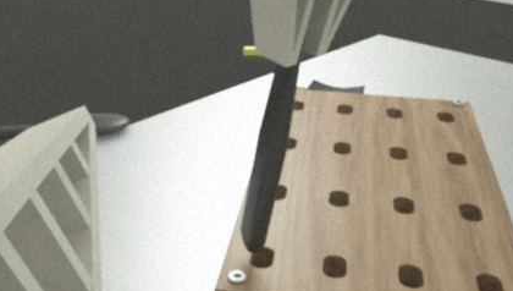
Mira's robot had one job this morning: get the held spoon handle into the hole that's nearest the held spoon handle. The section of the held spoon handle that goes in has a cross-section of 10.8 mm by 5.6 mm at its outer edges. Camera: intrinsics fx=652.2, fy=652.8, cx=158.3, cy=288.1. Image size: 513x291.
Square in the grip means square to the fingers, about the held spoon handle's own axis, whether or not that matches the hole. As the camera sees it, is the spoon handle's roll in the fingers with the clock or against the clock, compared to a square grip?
with the clock

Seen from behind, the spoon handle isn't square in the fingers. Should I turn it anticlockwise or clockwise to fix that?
anticlockwise

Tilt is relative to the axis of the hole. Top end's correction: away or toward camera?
away

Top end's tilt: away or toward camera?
toward

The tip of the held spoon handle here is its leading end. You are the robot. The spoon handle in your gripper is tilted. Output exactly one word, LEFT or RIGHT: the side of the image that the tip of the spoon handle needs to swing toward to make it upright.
RIGHT

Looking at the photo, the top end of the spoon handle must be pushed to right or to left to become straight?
left

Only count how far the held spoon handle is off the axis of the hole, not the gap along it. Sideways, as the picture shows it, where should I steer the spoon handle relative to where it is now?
Further right

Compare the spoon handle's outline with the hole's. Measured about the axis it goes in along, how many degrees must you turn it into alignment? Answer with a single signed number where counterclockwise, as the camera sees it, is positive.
-30 degrees
